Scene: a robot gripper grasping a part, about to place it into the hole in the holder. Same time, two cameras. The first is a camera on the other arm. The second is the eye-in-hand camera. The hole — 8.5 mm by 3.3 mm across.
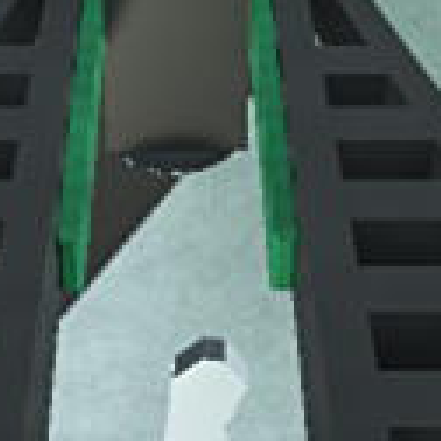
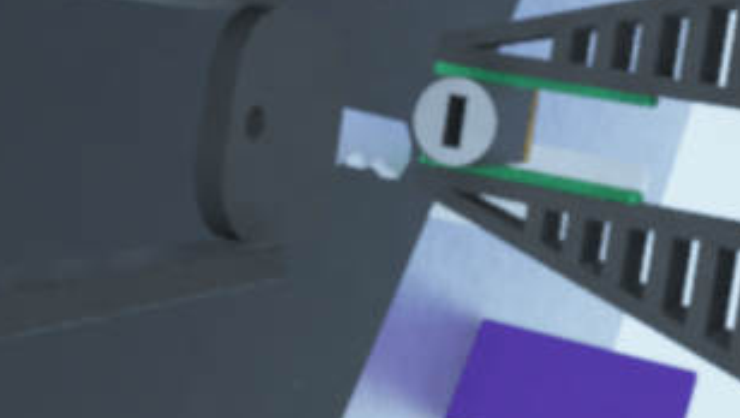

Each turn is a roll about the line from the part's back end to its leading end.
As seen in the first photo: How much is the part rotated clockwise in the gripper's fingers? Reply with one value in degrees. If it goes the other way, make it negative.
-6.4
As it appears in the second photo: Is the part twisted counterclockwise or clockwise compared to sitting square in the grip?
clockwise
